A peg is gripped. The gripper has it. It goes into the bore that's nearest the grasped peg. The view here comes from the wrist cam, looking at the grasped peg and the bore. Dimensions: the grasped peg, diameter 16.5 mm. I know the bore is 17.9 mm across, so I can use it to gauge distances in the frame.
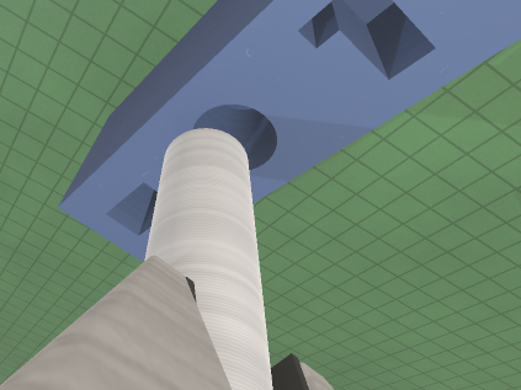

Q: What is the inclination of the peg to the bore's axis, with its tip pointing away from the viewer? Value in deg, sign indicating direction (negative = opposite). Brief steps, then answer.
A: If it were straight, the peg would be seen about 42° from end-on
It's seen about 35° from end-on
Its rear end leans 42 - 35 = 7° toward the viewer, so its tip points away from the viewer
=> 7
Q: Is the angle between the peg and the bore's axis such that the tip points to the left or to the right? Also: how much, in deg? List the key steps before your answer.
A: Tip at [205, 161]
30 mm back along its center line: [200, 289]
If it were straight, that would be at [176, 300]
The difference has a component of 22.0 px to the right
At about 7.23 px/mm, that's 22.0 / 7.23 = 3.0 mm
Its rear end leans asin(3.0 / 30) = 6° that way, so its tip points to the left
=> 6° left
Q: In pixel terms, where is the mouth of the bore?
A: [233, 139]
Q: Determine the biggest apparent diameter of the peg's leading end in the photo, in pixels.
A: 75
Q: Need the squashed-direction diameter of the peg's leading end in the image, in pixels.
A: 61
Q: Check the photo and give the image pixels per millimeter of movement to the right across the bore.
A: 4.8
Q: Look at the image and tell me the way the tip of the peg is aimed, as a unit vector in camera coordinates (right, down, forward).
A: [0.07, -0.52, 0.85]
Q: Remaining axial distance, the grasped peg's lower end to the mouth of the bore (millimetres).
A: 7.9 mm
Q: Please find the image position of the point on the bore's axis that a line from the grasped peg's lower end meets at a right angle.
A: [230, 164]
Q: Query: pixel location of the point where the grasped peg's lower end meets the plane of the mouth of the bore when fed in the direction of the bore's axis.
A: [211, 137]
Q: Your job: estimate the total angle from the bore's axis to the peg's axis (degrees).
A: 9
